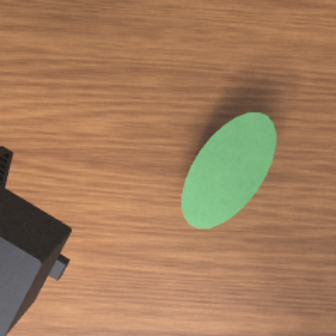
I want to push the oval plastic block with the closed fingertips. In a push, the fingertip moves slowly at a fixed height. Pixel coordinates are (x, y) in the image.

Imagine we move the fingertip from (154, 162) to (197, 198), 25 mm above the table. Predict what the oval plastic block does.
It slides, and turns counterclockwise by about 20° (seen from above).
